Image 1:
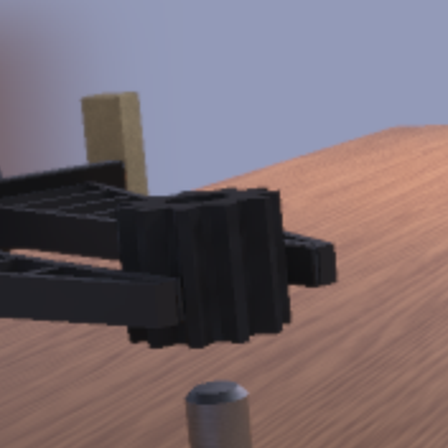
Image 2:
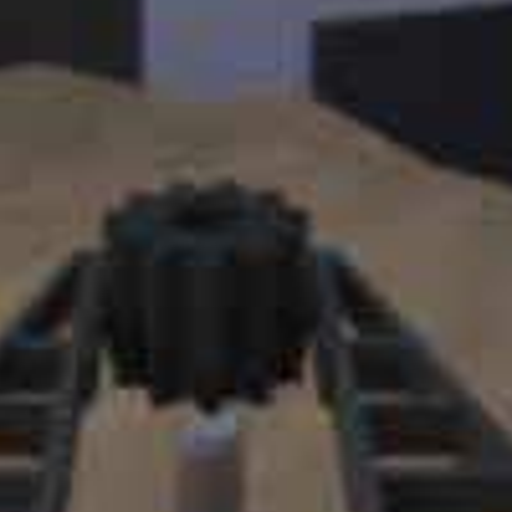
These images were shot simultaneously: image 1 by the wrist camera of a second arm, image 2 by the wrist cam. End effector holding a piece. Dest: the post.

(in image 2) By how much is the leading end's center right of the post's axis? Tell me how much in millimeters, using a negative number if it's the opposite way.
-0.1
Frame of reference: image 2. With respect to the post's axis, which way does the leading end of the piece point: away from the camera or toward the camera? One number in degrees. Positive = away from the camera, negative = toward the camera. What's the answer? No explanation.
1
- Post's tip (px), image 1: [215, 386]
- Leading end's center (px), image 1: [210, 330]
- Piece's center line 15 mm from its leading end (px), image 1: [201, 243]
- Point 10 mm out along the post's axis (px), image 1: [210, 330]
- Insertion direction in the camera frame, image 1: [0.09, 0.98, 0.18]
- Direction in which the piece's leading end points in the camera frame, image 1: [0.09, 0.98, 0.16]
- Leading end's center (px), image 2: [208, 364]
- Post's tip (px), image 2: [208, 425]
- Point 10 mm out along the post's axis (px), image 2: [208, 365]
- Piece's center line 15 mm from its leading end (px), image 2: [207, 268]
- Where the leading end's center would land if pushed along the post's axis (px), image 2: [208, 425]
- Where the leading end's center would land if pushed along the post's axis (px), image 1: [215, 386]
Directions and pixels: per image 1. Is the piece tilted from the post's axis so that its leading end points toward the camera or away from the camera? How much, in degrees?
1 degree toward
